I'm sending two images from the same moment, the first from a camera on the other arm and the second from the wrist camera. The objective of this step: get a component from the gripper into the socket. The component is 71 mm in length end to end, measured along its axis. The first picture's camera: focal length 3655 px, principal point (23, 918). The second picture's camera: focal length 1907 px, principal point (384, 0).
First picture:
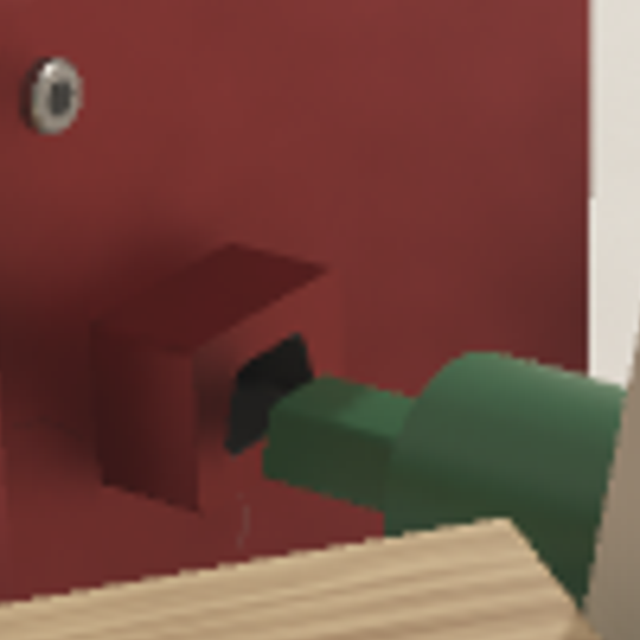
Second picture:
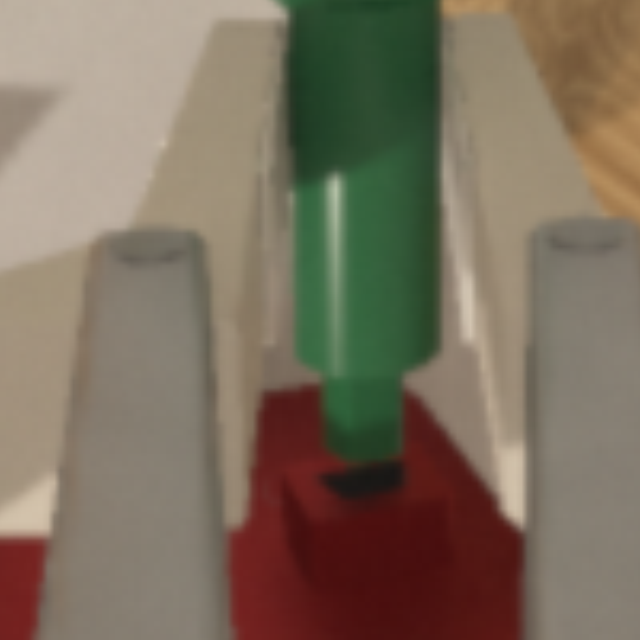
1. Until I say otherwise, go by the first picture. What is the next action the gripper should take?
Move the component 0.1 cm toward the top of the picture. Then slide it straight in.
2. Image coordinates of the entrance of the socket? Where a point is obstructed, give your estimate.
(270, 391)
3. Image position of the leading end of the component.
(298, 421)
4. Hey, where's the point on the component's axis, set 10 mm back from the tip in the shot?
(447, 463)
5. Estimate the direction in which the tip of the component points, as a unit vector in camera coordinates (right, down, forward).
[-0.76, -0.31, 0.57]
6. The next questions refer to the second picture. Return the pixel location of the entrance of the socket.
(366, 480)
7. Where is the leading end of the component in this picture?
(368, 450)
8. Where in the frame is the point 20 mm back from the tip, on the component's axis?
(366, 248)
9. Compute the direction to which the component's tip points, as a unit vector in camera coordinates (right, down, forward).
[0.01, 0.96, 0.28]
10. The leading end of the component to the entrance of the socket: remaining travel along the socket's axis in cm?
0.2 cm
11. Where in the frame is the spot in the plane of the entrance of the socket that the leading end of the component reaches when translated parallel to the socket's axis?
(369, 473)
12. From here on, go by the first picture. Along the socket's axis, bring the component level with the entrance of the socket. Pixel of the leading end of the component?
(265, 411)
